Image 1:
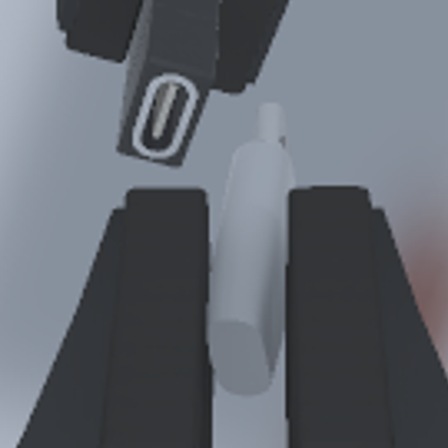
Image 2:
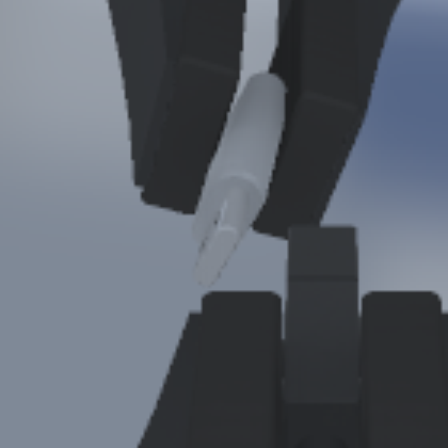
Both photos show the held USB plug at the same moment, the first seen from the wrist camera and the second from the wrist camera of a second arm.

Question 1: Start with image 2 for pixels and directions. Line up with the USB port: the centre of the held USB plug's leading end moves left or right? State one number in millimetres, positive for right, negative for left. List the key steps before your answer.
Leading end at [215, 258], USB port at [323, 274]
Gap along the axis ≈ 0.4 mm
Pushed straight in, it lands at [215, 260]
Its miss has a component of 108.2 px left
Scale that way ≈ 10.05 px/mm
Offset = 108.2 / 10.05 = 10.8 mm
Answer: 10.8

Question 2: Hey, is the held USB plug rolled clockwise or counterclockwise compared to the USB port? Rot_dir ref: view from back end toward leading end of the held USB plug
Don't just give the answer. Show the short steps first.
Across its leading end, its midline runs from [204, 252] to [227, 263]
Matched to the USB port, that would run from [203, 257] to [228, 259]
So it's rolled about 28° counterclockwise
Answer: counterclockwise

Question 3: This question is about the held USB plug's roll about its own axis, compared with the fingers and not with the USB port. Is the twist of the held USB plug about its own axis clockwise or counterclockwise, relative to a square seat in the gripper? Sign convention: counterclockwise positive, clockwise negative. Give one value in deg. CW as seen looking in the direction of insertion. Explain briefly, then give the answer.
Across its leading end, its midline runs from [204, 252] to [227, 263]
Square in the fingers, that would run from [203, 254] to [227, 262]
So it's rolled about 9° counterclockwise
Answer: 9

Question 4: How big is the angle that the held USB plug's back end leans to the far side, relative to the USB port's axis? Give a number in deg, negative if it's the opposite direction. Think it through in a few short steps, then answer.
Leading end at [215, 258]
20 mm back along its center line: [245, 147]
If it were straight, that would be at [227, 144]
The difference has a component of 0.4 px to the far side
At about 7.8 px/mm, that's 0.4 / 7.8 = 0.1 mm
Its back end leans asin(0.1 / 20) = 0° that way
Answer: 0

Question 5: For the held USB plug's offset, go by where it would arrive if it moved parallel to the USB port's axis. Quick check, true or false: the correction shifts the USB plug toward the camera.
False

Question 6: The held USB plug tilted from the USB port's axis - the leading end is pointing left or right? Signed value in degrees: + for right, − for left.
-6

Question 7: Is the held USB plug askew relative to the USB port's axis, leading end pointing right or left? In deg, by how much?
left, 6°
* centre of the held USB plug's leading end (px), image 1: [275, 135]
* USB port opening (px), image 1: [164, 117]
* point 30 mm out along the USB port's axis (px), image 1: [139, 364]
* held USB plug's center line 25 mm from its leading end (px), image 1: [243, 329]
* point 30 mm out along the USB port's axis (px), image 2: [324, 111]
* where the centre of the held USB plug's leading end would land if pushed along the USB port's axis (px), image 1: [275, 132]
